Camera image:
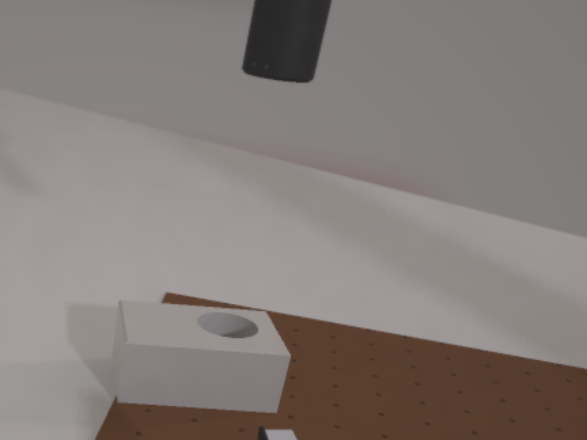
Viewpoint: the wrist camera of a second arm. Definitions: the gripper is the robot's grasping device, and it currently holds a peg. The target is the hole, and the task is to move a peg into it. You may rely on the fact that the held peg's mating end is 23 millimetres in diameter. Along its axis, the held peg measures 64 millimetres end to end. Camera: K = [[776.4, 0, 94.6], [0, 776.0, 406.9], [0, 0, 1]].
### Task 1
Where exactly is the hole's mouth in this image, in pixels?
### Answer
(227,324)
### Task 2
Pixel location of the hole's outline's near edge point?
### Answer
(225,336)
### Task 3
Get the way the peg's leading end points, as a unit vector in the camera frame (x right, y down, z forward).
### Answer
[-0.11, 0.87, 0.49]
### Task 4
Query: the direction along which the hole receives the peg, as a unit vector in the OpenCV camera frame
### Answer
[-0.10, 0.86, 0.50]
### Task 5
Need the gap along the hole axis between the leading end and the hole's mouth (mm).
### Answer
86.9
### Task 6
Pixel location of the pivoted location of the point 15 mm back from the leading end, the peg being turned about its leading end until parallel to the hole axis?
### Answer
(287,25)
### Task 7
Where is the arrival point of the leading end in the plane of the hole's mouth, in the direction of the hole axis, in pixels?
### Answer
(227,324)
